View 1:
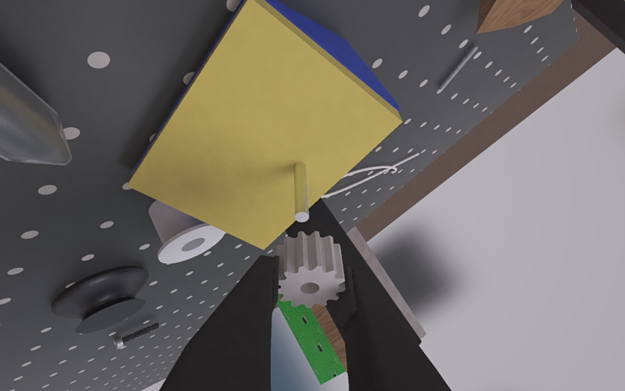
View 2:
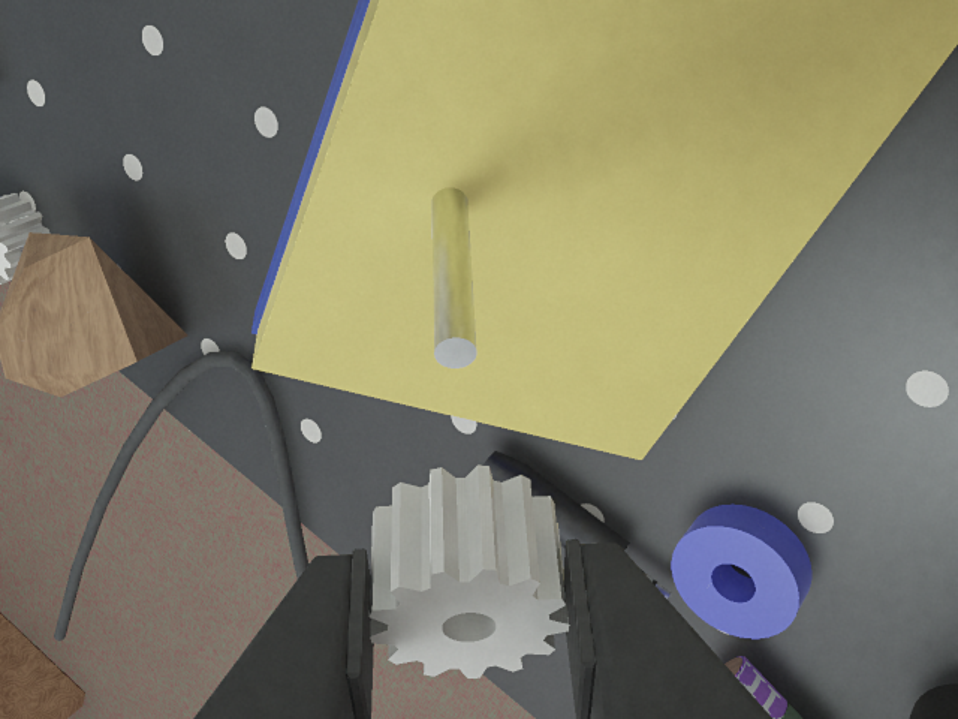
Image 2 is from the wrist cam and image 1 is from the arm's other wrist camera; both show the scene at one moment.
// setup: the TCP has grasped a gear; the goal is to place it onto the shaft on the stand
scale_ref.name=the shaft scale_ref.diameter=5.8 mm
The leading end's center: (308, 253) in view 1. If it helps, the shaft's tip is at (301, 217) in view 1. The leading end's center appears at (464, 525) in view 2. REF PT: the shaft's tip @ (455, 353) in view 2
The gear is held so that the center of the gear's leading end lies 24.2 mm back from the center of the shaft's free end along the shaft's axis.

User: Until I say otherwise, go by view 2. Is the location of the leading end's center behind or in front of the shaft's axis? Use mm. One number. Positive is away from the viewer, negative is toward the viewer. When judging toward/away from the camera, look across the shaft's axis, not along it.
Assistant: 6.2
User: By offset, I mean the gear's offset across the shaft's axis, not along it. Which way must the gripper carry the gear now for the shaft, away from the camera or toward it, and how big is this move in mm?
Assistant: Toward the camera, 6.2 mm.
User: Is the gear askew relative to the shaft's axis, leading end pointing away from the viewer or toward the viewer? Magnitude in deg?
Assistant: 0°
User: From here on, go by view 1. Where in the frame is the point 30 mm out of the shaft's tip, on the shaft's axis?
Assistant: (304, 277)
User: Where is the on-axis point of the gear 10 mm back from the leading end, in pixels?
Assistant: (309, 277)
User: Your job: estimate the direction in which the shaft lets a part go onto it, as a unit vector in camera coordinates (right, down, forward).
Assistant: [-0.05, -0.66, 0.75]
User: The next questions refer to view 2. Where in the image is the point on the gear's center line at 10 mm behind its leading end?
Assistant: (467, 594)
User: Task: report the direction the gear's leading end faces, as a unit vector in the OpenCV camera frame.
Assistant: [-0.04, -0.70, 0.71]
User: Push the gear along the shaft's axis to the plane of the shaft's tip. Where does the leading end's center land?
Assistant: (459, 384)
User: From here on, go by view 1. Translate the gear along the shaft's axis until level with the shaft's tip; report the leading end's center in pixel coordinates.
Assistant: (305, 206)
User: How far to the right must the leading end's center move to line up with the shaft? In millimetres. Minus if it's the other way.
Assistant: -1.6
